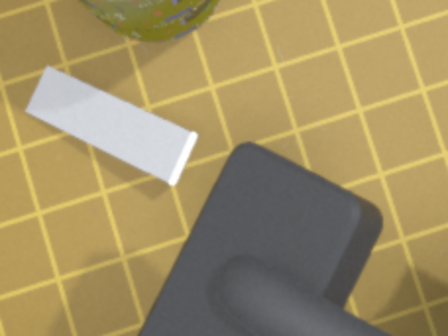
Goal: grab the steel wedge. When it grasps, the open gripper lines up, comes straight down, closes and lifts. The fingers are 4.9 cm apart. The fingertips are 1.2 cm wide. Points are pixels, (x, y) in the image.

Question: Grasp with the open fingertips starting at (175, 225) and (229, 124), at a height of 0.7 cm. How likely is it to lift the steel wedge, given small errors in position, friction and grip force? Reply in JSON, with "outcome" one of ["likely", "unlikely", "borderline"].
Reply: {"outcome": "borderline"}
